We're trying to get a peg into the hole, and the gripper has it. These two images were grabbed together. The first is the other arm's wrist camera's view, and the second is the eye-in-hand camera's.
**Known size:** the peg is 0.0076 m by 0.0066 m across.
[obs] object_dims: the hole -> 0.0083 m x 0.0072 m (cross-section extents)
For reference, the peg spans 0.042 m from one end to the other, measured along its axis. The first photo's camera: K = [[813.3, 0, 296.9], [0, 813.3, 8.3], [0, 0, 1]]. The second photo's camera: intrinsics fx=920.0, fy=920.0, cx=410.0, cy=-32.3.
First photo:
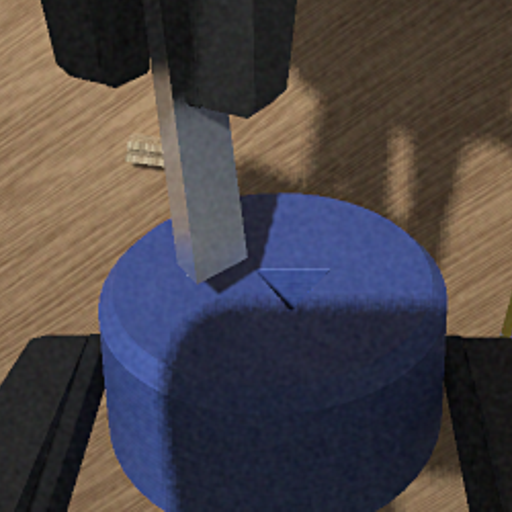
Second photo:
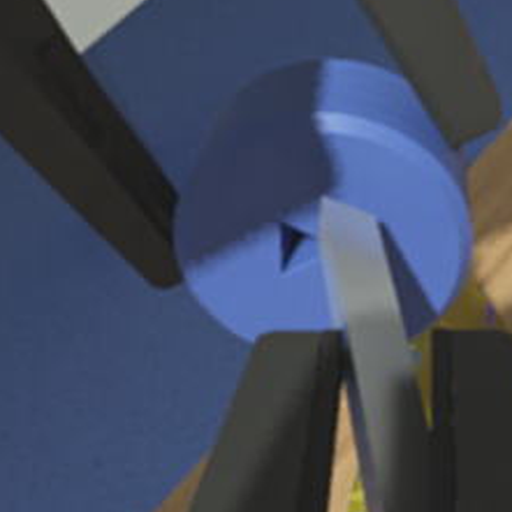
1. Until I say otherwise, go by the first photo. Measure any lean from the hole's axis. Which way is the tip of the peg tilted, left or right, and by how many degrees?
Right, 5.6 degrees
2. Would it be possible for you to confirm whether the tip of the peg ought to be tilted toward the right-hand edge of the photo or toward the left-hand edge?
It ought to be tilted toward the left-hand edge.
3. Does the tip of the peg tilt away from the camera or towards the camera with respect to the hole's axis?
towards
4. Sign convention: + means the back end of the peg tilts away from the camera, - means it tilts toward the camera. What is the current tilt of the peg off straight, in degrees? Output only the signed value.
+15.3
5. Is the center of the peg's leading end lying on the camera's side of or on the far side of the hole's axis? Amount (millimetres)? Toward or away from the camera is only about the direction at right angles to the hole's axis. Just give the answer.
3 mm to the camera's side
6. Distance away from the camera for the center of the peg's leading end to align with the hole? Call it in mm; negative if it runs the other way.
+3
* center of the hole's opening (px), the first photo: [292, 281]
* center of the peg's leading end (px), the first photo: [207, 268]
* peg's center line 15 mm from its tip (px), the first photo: [188, 124]
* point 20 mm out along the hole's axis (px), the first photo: [289, 111]
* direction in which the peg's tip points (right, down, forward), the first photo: [0.13, 0.99, 0.03]
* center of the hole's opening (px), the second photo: [299, 248]
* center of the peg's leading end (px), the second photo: [338, 218]
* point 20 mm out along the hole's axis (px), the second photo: [275, 369]
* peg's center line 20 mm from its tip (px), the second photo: [368, 362]
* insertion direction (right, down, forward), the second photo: [0.01, -0.35, 0.94]
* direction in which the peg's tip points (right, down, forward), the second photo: [-0.22, -0.49, 0.85]
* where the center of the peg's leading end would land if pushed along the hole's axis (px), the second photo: [341, 197]
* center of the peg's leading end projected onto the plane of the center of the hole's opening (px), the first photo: [209, 303]
